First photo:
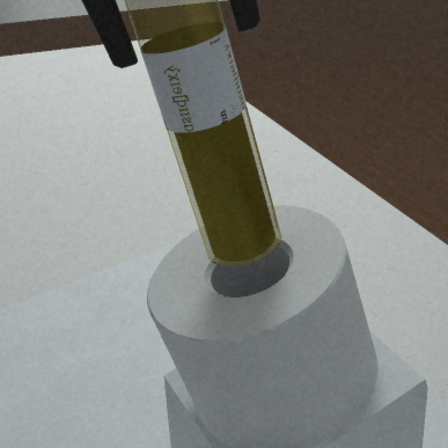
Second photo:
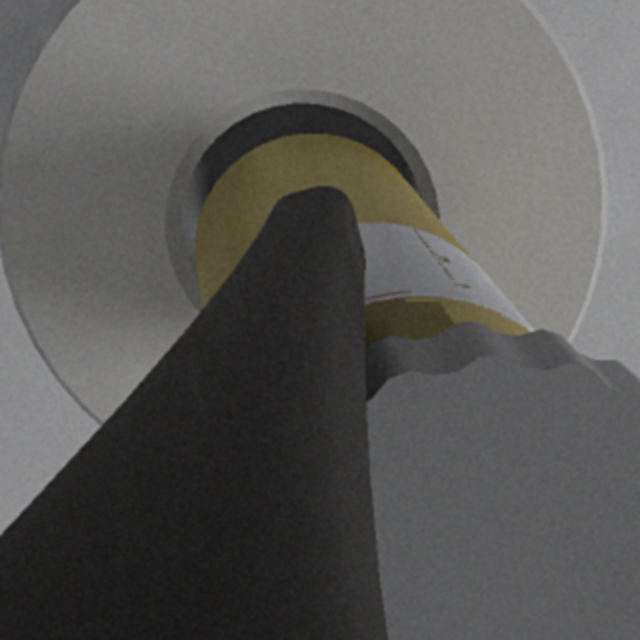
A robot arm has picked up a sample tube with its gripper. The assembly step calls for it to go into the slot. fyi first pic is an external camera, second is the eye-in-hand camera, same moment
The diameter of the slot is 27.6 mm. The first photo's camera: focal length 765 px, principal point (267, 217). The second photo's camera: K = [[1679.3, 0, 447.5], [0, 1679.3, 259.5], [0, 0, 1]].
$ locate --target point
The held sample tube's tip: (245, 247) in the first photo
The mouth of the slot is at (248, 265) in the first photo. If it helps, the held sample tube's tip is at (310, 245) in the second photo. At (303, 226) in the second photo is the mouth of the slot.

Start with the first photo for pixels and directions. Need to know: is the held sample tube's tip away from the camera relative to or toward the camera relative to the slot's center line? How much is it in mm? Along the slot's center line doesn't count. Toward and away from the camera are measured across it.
away, 1 mm
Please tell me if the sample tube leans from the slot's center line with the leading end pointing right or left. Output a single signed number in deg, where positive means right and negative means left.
-3
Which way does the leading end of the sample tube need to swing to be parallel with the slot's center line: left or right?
right
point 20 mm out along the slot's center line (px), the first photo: (230, 218)
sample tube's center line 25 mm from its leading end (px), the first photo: (225, 180)
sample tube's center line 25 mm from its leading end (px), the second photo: (336, 303)
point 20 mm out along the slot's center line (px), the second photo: (301, 262)
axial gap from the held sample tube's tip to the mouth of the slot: 7 mm
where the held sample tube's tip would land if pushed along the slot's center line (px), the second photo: (311, 233)
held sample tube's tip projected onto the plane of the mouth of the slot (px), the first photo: (251, 263)
